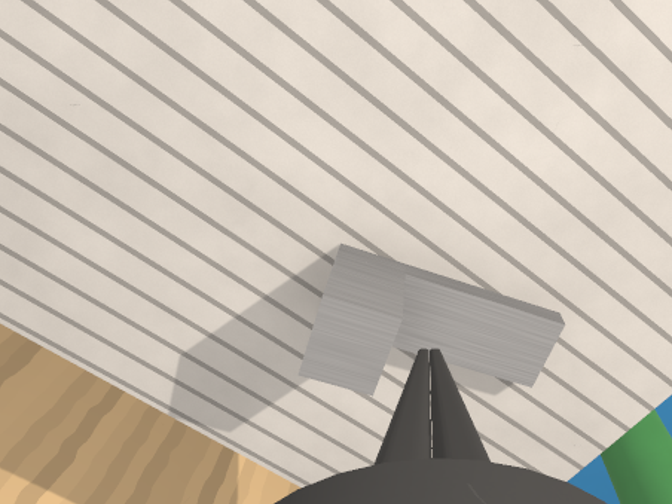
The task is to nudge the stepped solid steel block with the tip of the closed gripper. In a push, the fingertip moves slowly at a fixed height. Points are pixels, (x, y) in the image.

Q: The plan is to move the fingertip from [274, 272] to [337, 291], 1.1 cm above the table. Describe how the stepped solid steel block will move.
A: It slides along with almost no turn.
